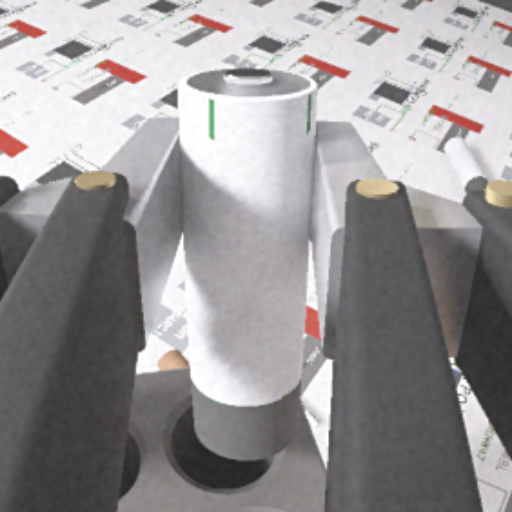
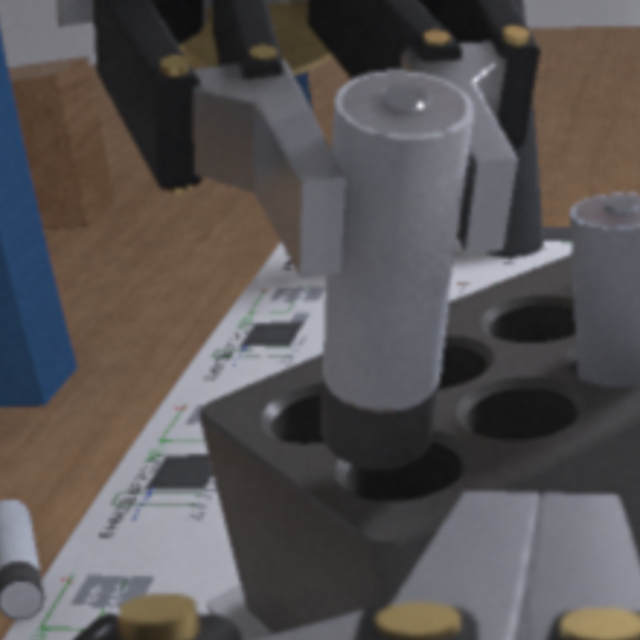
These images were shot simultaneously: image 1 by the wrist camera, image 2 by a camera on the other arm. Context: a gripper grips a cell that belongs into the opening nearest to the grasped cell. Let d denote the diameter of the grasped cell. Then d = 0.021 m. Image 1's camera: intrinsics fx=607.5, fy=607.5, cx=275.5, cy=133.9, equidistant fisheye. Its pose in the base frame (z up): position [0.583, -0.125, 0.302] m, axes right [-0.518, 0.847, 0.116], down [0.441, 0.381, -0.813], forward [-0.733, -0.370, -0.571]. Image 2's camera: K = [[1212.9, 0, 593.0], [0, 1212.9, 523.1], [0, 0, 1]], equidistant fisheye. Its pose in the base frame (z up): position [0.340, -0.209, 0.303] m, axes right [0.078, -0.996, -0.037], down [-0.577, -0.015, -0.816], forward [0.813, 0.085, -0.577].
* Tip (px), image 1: (246, 424)
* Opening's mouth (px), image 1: (224, 438)
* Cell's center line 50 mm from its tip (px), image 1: (246, 202)
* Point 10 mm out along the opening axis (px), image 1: (226, 417)
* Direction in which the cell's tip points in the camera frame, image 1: [-0.03, 0.95, 0.31]
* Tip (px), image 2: (376, 431)
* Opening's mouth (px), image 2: (402, 463)
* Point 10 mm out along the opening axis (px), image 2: (396, 418)
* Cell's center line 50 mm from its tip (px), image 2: (394, 210)
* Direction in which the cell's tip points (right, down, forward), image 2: [-0.18, 0.65, 0.74]
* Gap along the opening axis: 8 mm
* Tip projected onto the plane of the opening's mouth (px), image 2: (382, 468)
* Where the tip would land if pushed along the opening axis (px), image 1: (243, 441)
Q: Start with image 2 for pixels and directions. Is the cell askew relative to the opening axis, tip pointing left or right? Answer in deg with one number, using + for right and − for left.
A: -9
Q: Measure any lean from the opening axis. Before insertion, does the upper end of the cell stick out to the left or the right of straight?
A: right
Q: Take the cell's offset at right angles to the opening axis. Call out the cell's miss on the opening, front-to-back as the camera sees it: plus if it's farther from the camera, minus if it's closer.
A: -1 mm
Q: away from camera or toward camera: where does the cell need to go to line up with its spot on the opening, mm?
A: away from camera, 1 mm
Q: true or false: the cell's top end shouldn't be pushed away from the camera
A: false
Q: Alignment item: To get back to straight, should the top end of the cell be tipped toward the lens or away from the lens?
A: The top end should be tipped 15° away from the lens.
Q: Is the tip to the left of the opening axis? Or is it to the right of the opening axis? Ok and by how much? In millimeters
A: Left, 4 mm
